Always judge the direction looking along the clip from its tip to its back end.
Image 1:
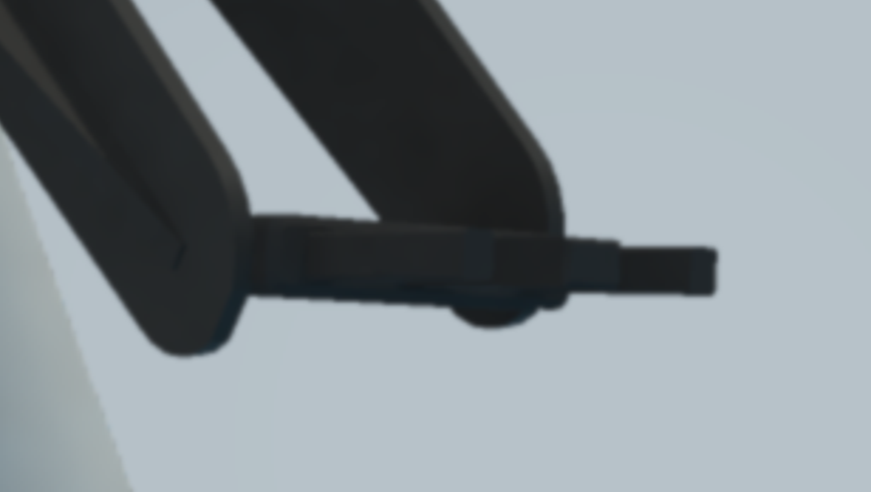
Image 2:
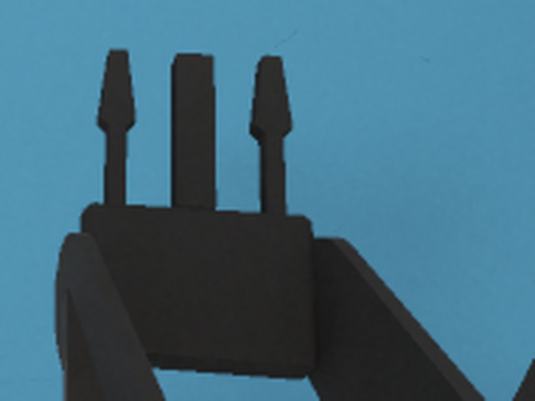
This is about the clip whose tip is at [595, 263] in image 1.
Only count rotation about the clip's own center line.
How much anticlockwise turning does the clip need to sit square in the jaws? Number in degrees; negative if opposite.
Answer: 6
